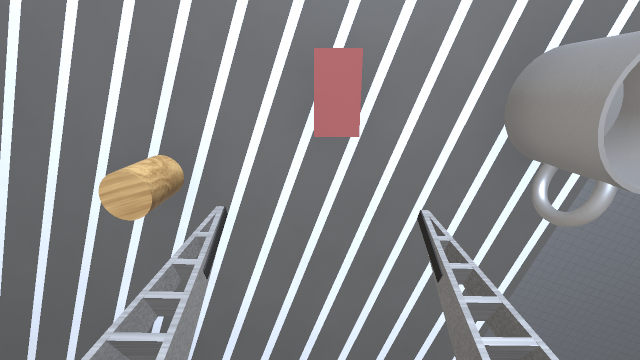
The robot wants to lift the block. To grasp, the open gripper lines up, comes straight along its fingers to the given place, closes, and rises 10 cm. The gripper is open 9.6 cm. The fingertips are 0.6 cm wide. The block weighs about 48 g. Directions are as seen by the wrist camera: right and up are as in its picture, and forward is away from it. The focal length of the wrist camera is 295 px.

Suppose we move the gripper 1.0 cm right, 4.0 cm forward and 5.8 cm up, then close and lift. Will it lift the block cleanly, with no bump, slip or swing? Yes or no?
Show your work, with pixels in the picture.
Open fingertips: (262, 112) and (413, 115)
Their height above the table: 4.1 cm
Way in: clear.
Between the pads: nothing. They close 1.1 cm short of it.
Answer: No

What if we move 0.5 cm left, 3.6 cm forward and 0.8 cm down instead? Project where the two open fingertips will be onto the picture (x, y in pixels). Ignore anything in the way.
(236, 216) and (390, 219)

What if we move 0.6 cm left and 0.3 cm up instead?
(215, 203) and (407, 207)
